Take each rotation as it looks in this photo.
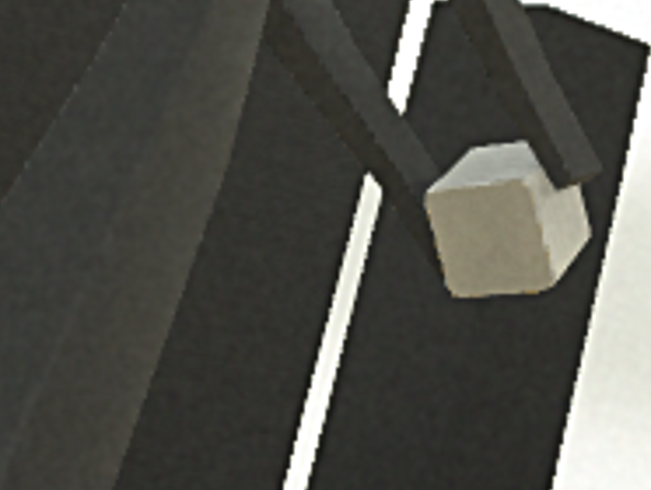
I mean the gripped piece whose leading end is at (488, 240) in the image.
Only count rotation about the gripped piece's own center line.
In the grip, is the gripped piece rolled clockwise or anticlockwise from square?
Clockwise
